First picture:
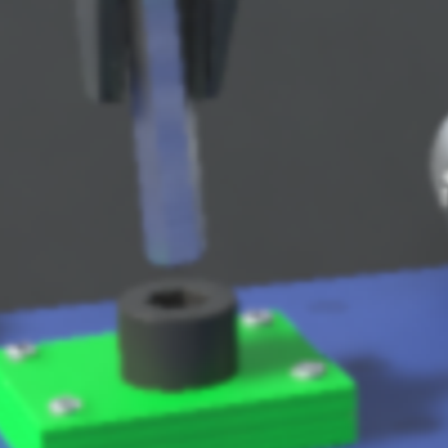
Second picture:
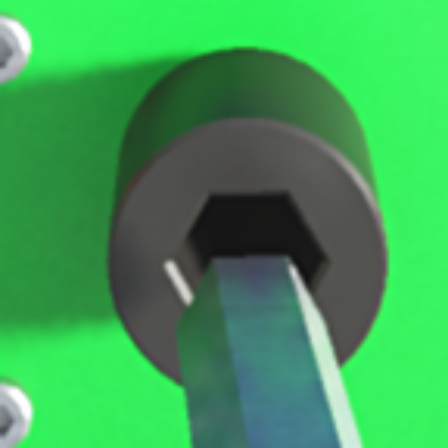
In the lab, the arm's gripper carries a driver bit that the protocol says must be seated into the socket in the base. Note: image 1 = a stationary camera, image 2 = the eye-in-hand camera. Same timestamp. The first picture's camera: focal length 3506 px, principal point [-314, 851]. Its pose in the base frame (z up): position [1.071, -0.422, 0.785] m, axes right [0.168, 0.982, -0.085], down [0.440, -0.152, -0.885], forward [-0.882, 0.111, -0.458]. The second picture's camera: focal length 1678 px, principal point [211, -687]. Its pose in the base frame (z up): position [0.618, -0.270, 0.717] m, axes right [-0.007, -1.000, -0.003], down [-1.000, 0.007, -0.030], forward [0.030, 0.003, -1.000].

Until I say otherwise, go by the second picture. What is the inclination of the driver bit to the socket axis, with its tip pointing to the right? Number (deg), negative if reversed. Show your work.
Tip at [248, 321]
10 mm back along its center line: [267, 406]
If it were straight, that would be at [252, 420]
The difference has a component of 15.9 px to the right
At about 17.37 px/mm, that's 15.9 / 17.37 = 0.9 mm
Its rear end leans asin(0.9 / 10) = 5° that way, so its tip points to the left
Answer: -5
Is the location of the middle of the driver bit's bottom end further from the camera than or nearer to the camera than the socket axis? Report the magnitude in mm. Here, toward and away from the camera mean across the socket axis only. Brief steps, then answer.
The second picture: tip at [248, 321], socket at [247, 264]
The first picture: tip at [176, 256], socket at [177, 298]
Let g be the gap along the axis, d the offset away from the second picture's camera, and s the offset to the right in the second picture
s ≈ -0.1 mm
In the second picture it looks 3.1 mm out along the axis: 0.47 g + 0.88 d = 3.1
In the first picture it looks 6.5 mm out along the axis: 0.95 g + 0.31 d - 0.1 s = 6.5
Solving: g = 6.9 mm, d = -0.2 mm
Answer: 0.2 mm nearer
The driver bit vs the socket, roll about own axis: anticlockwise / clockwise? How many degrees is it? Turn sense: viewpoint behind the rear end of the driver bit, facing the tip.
1 deg clockwise
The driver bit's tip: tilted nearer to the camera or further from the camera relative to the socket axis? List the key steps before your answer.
If it were straight, the driver bit would be seen about 29° from end-on
It's seen about 26° from end-on
Its rear end leans 29 - 26 = 3° nearer to the camera, so its tip points further from the camera
Answer: further
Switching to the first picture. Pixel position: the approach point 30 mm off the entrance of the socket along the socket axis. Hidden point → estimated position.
[172, 112]
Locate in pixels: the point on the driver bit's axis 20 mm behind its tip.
[165, 136]
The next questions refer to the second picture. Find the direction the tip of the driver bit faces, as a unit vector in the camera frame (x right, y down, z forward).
[-0.09, 0.10, 0.99]
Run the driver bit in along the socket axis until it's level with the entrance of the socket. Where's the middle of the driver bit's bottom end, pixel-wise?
[246, 263]
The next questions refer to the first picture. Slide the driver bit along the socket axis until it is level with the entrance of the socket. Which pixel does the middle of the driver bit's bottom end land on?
[177, 298]
